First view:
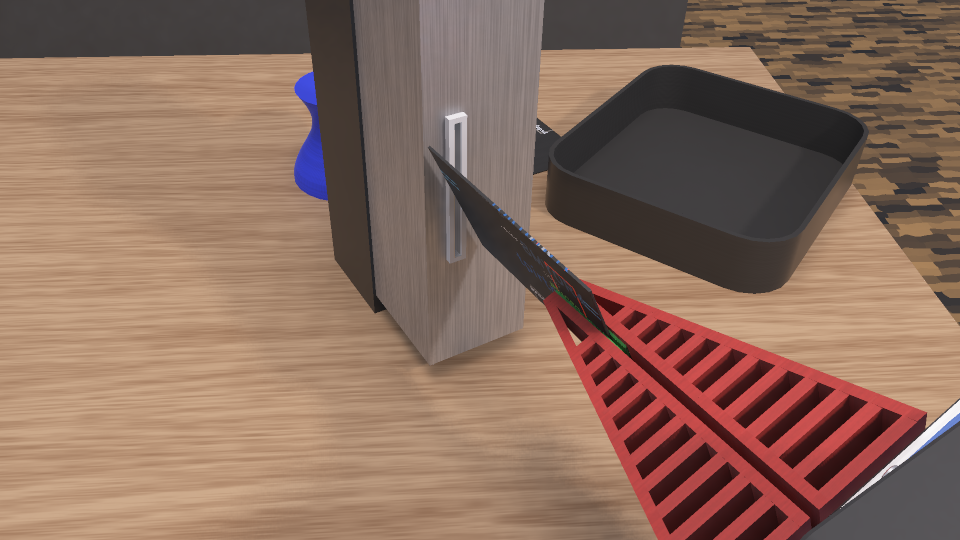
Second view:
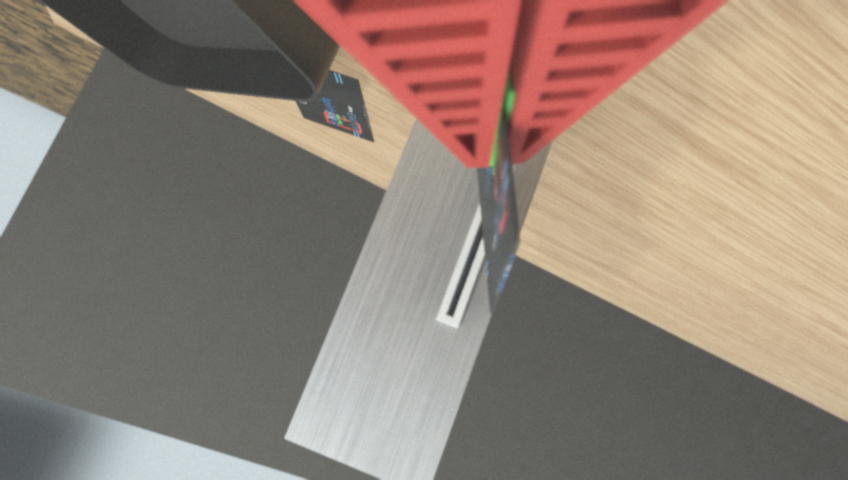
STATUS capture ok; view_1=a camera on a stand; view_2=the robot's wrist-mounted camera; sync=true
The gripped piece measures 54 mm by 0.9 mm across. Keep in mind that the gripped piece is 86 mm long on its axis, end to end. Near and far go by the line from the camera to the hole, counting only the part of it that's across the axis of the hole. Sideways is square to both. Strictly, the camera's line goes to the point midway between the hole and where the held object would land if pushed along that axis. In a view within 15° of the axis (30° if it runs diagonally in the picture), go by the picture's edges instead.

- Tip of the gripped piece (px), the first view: (457, 198)
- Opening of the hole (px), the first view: (458, 193)
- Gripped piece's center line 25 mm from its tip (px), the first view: (496, 234)
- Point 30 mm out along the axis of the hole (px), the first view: (503, 238)
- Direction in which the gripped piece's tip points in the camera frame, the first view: [-0.53, -0.54, 0.65]
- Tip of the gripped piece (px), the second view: (483, 228)
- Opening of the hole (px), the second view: (480, 233)
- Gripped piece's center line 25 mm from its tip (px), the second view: (486, 203)
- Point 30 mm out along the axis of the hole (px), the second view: (486, 203)
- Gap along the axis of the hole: 0 mm
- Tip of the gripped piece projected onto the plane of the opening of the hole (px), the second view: (483, 228)
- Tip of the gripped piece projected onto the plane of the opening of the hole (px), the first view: (457, 198)
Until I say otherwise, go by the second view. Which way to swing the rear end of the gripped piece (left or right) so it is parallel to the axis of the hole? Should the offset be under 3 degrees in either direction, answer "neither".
neither
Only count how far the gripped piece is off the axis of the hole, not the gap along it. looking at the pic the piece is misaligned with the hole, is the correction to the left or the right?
to the left
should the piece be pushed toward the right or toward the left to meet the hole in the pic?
toward the left
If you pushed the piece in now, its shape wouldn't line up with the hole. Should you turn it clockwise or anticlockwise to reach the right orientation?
Turn it clockwise.
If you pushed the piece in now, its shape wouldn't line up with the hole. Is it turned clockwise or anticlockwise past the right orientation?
It's turned anticlockwise past it.
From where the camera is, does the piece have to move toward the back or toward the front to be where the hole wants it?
front
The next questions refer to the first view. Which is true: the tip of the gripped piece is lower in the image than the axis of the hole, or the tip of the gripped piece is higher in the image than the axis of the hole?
Lower
